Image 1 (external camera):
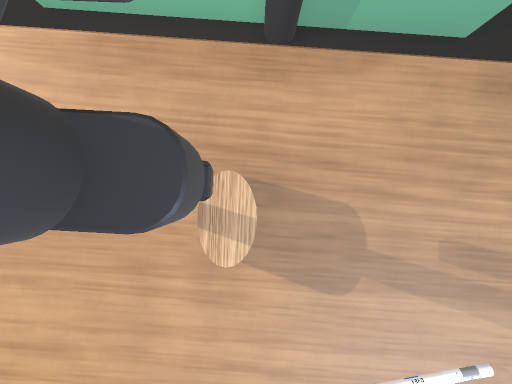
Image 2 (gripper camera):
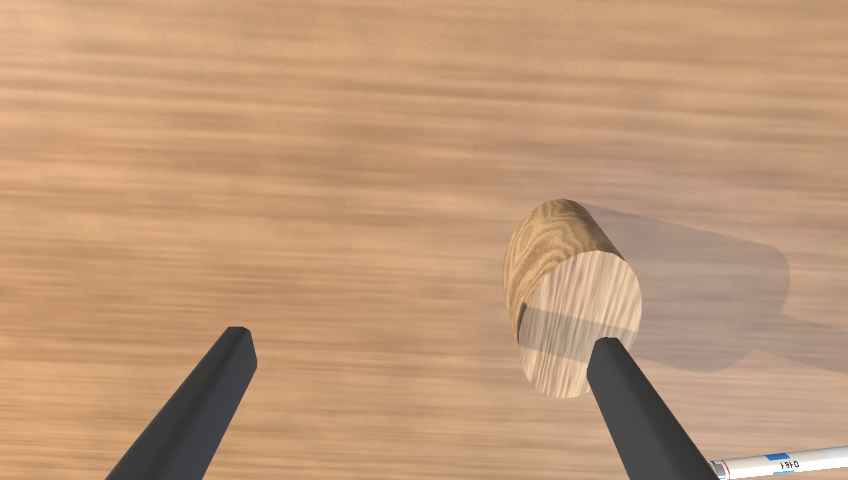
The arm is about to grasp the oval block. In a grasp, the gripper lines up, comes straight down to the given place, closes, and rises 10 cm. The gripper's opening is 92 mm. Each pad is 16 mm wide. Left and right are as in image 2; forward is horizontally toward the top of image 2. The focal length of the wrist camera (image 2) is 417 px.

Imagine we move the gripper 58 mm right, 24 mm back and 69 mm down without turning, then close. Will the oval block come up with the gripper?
Yes

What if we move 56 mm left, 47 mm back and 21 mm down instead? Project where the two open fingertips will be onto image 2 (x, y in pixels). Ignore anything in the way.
[150, 399] and [395, 407]

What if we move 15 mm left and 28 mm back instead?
[222, 414] and [522, 423]
